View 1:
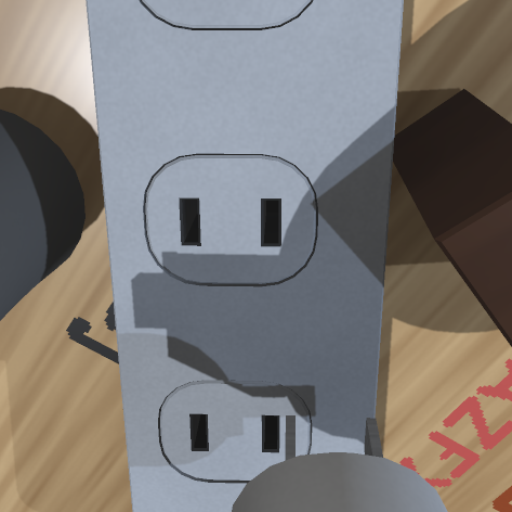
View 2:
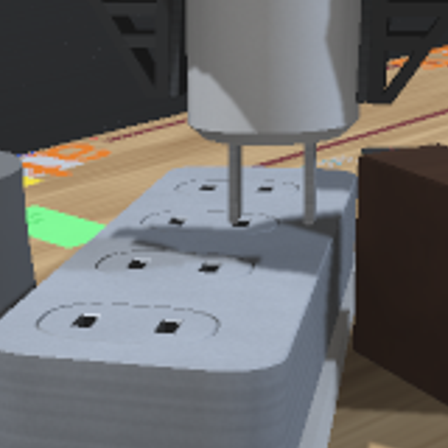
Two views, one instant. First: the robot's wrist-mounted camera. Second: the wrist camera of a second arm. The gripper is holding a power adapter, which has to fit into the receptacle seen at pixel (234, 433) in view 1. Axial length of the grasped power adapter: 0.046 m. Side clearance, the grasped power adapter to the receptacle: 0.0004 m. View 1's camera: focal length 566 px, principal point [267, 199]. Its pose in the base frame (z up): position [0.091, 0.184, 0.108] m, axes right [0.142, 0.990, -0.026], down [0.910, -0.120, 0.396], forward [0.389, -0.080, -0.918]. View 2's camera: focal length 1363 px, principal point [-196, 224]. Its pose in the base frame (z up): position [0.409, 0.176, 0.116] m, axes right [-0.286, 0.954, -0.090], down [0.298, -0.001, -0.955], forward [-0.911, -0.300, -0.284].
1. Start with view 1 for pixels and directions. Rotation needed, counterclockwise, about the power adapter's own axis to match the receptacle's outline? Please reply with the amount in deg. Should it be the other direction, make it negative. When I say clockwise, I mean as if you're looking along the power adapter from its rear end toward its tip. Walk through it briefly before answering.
Across its tip, its midline runs from [285, 429] to [374, 432]
Matched to the receptacle, that would run from [285, 429] to [374, 432]
So it's rolled about 0°
Answer: 0
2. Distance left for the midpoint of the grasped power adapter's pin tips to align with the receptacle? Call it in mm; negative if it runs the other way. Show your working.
Tip at [329, 430], receptacle at [234, 433]
Gap along the axis ≈ 7.4 mm
Pushed straight in, it lands at [326, 401]
Its miss has a component of 91.2 px right
Scale that way ≈ 5.7 px/mm
Offset = 91.2 / 5.7 = 16.0 mm
Answer: 16.0
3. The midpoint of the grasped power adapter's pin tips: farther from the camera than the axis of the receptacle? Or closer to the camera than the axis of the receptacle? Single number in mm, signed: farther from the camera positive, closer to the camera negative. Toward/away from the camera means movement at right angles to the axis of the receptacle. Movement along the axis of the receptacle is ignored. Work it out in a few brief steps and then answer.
View 1: tip at [329, 430], receptacle at [234, 433]
View 2: tip at [272, 220], receptacle at [173, 265]
Let g be the gap along the axis, d the offset away from view 1's camera, and s the offset to the right in view 1
s ≈ 16.0 mm
In view 1 it looks -1.9 mm out along the axis: 0.65 g + 0.76 d - 0.09 s = -1.9
In view 2 it looks 8.2 mm out along the axis: 0.97 g - 0.23 d - 0.04 s = 8.2
Solving: g = 7.5 mm, d = -7.0 mm
Answer: -7.0
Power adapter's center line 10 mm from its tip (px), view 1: [333, 481]
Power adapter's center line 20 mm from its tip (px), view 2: [272, 110]
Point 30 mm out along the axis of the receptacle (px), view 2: [174, 99]
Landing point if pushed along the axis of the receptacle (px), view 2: [271, 261]
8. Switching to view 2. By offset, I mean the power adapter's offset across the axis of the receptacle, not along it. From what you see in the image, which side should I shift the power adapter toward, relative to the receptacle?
The left
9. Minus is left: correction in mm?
-16.8 mm
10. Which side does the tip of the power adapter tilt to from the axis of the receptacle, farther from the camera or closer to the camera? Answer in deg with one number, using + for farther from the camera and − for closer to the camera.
2
